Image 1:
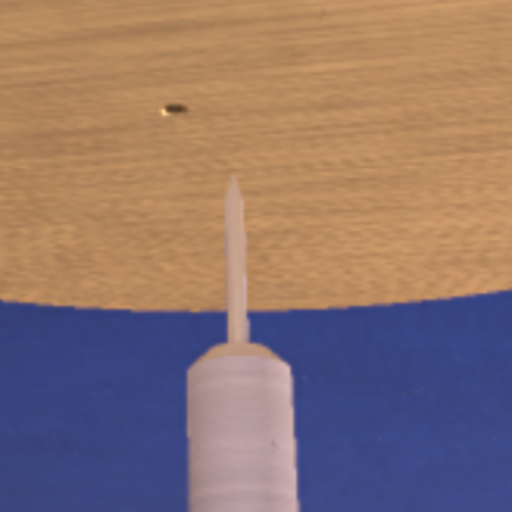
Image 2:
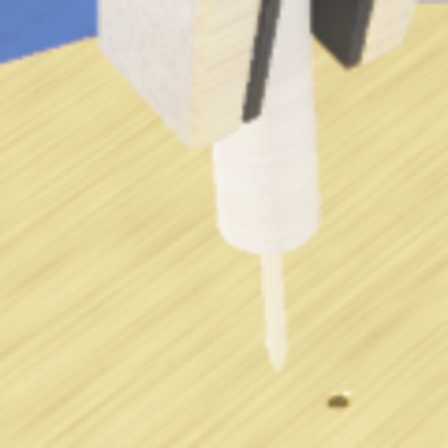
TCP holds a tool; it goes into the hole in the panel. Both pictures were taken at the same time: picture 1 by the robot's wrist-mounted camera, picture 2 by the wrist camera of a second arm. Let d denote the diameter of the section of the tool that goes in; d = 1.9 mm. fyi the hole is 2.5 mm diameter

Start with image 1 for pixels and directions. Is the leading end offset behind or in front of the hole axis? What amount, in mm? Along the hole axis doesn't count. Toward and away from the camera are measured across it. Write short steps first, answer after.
Image 1: leading end at (232, 175), hole at (174, 110)
Image 2: leading end at (278, 370), hole at (338, 400)
Let g be the gap along the axis, d the offset away from image 1's camera, and s the offset to the right in image 1
s ≈ 5.9 mm
In image 1 it looks 6.7 mm out along the axis: 0.92 g + 0.4 d - 0.01 s = 6.7
In image 2 it looks -5.8 mm across the axis (right is positive): -0.56 d - 0.83 s = -5.8
Solving: g = 6.6 mm, d = 1.6 mm
Answer: 1.6 mm behind
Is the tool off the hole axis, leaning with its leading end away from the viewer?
Yes
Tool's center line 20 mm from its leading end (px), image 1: (238, 361)
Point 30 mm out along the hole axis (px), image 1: (175, 399)
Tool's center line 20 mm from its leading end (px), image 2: (269, 228)
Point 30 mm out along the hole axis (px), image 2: (310, 170)
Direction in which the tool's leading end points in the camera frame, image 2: [-0.01, 0.73, 0.68]
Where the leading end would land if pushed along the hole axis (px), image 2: (285, 419)
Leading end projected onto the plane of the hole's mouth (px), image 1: (231, 115)
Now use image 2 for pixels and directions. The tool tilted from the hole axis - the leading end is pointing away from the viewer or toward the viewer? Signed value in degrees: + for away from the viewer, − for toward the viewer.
6
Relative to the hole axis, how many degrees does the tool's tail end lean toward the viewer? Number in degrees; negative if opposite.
6
